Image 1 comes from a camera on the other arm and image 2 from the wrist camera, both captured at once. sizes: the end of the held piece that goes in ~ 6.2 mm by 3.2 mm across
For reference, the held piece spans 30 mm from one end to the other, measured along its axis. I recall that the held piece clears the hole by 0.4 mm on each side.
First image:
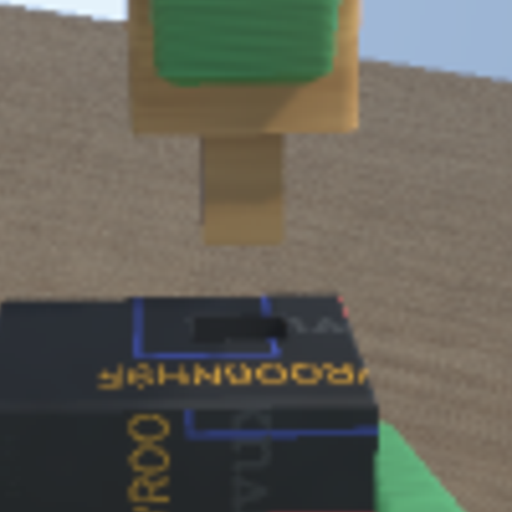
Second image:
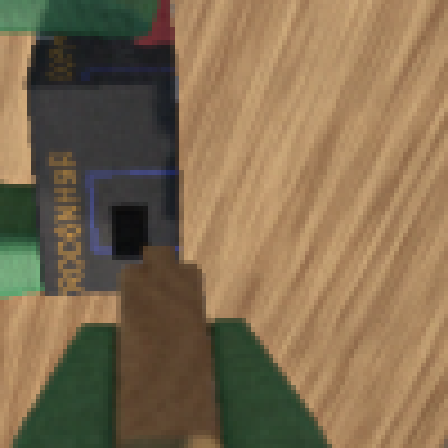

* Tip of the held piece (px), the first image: (242, 237)
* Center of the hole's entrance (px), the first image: (238, 327)
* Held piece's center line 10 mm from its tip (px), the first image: (241, 112)
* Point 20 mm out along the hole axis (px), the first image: (236, 71)
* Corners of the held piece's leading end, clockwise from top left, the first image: (200, 229), (280, 227), (284, 244), (202, 246)
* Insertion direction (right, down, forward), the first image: [0.02, 0.98, 0.20]
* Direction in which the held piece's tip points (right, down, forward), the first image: [0.02, 0.98, 0.20]
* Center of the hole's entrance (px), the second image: (130, 232)
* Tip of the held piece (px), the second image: (160, 270)
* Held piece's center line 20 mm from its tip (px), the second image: (166, 418)
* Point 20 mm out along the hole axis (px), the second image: (130, 365)
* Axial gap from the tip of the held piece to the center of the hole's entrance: 6 mm
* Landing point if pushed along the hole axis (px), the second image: (158, 235)
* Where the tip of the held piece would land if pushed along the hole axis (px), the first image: (242, 308)

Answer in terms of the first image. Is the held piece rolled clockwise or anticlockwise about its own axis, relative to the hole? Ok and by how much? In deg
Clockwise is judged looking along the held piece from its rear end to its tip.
0°

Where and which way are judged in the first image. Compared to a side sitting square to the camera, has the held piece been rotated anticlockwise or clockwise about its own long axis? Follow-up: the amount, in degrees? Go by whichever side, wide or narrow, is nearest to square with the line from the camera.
Can't tell exactly from this view: somewhere between 3° clockwise and 27° anticlockwise. I'd look again from closer, or from another side.

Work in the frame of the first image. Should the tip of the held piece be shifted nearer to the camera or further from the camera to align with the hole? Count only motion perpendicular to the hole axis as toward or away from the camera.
Nearer

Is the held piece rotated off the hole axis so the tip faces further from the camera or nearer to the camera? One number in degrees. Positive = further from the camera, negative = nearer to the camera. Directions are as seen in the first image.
0

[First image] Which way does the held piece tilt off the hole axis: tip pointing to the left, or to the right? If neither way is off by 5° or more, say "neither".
neither
